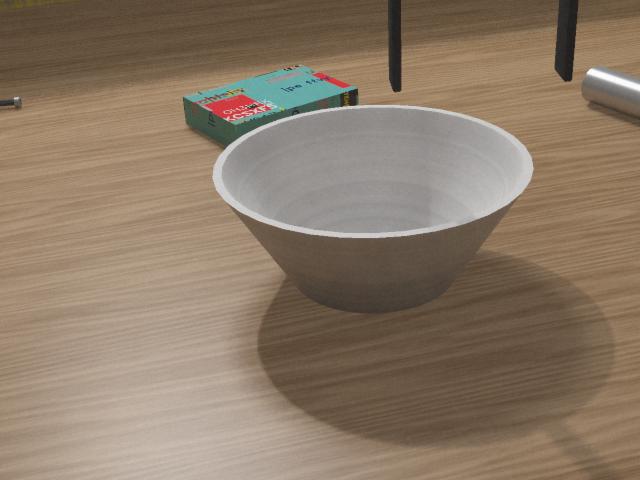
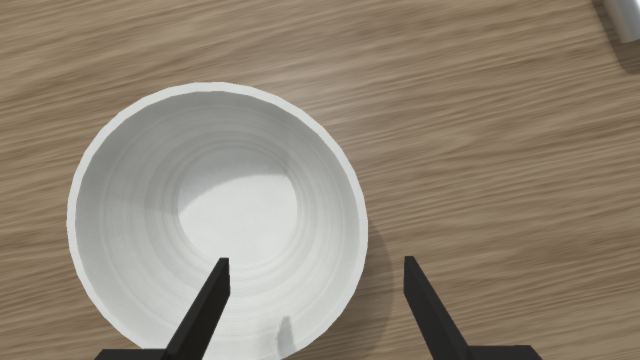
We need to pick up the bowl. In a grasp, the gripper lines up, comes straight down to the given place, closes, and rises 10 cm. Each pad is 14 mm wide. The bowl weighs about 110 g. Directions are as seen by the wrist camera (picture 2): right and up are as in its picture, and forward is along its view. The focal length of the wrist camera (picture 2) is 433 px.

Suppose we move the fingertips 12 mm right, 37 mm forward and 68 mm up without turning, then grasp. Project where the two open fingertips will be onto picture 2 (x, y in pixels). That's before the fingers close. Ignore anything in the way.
(275, 99) and (415, 99)

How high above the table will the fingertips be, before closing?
33 mm

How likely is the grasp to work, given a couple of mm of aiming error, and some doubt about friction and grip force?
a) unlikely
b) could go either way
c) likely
a

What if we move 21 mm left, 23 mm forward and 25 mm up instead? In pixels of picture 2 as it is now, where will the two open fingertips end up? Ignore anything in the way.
(188, 201) and (339, 200)

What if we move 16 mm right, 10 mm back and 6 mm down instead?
(272, 301) and (458, 299)

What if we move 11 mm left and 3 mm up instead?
(199, 268) and (372, 266)

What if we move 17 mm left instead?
(183, 275) and (356, 273)
